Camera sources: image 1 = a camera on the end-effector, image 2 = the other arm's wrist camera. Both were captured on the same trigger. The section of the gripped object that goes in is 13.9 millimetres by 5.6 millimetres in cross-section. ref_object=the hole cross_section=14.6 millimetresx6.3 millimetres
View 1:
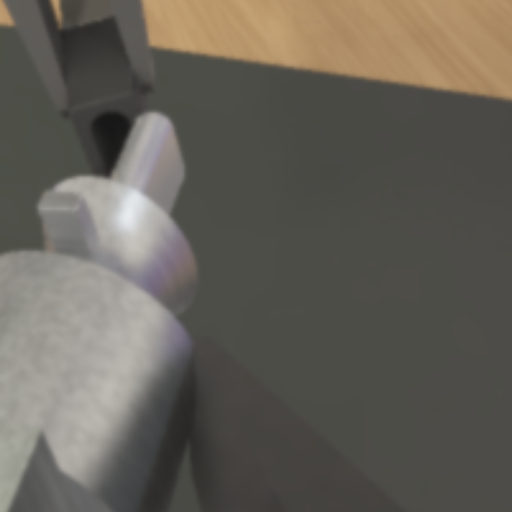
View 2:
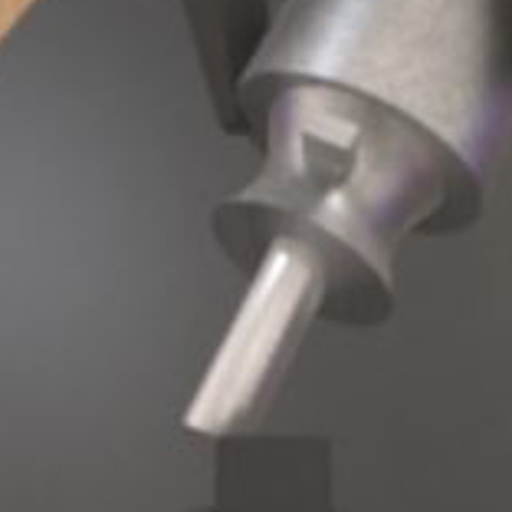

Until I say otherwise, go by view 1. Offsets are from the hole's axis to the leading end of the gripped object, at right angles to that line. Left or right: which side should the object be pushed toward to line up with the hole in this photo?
left
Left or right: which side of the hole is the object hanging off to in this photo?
right
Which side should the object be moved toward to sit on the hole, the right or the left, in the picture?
left
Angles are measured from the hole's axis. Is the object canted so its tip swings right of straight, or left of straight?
Right
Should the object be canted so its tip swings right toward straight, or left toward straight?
Left
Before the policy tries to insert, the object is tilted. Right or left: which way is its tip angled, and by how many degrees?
Right, 24.8 degrees
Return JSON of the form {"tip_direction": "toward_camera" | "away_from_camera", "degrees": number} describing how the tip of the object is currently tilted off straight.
{"tip_direction": "toward_camera", "degrees": 1.7}
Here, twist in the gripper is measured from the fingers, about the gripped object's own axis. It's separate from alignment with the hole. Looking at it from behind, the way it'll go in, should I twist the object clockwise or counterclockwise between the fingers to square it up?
clockwise
